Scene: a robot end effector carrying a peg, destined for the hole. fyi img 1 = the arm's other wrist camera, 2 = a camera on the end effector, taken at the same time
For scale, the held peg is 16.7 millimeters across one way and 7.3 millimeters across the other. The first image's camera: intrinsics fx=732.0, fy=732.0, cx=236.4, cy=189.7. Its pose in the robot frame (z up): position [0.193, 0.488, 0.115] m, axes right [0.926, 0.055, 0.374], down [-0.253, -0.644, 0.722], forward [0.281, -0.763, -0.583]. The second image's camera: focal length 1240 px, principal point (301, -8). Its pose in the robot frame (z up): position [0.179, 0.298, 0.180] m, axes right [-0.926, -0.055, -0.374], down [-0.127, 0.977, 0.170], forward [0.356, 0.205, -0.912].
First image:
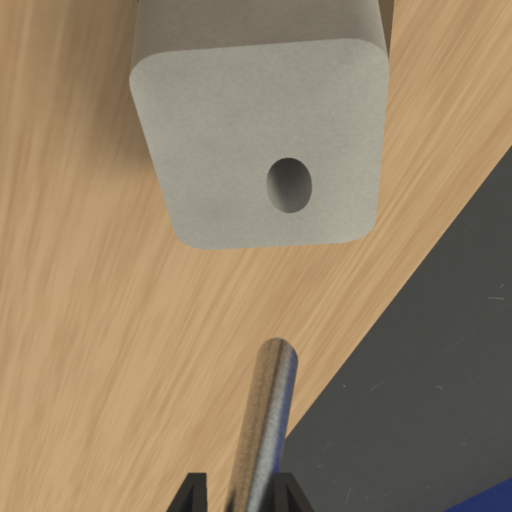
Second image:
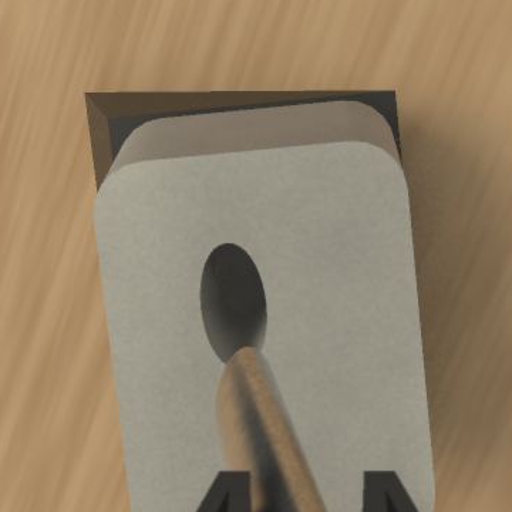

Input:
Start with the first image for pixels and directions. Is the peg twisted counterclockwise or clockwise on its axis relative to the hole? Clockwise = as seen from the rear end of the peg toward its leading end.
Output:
Clockwise
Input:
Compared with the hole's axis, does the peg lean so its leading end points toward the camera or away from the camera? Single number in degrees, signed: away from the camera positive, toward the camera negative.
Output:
3
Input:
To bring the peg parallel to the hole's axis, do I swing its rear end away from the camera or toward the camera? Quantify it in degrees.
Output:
Away, 3°
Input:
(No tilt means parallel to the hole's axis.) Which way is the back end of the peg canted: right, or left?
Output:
It's canted left.
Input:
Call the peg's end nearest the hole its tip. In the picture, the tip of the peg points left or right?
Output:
right
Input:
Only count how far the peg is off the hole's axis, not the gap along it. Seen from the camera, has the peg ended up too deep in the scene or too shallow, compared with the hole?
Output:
Too deep
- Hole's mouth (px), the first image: (289, 186)
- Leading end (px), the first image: (277, 358)
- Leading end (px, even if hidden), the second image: (246, 414)
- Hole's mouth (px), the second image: (233, 306)
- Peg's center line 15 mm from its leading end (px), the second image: (271, 491)
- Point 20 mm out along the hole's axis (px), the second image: (224, 370)
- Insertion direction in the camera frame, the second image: [0.00, -0.14, 0.99]
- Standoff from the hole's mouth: 35.7 mm
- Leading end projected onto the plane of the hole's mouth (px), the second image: (257, 291)
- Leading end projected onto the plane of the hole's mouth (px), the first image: (271, 193)
